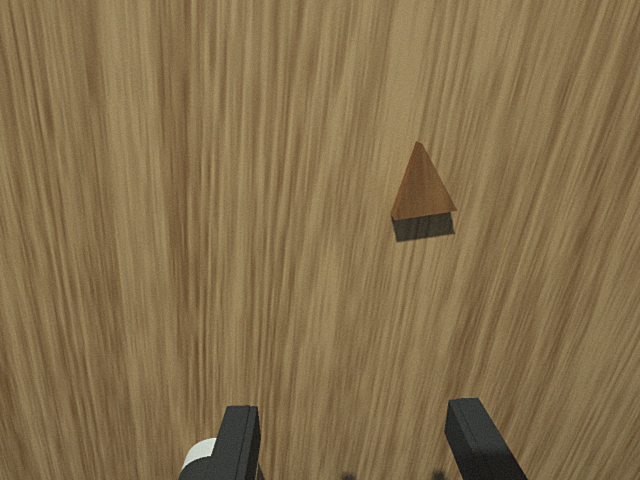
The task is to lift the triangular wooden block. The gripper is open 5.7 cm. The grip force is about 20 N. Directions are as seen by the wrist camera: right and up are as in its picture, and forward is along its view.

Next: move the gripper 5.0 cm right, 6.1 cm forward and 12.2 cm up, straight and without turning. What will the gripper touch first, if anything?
Nothing

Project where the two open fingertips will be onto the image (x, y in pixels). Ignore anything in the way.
(386, 99) and (506, 96)

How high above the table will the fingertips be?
2.2 cm

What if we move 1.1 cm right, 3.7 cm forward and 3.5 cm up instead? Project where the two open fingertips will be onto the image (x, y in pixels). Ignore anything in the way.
(302, 289) and (442, 285)

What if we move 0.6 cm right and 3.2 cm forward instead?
(288, 380) and (432, 376)

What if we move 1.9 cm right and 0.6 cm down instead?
(320, 442) and (506, 436)
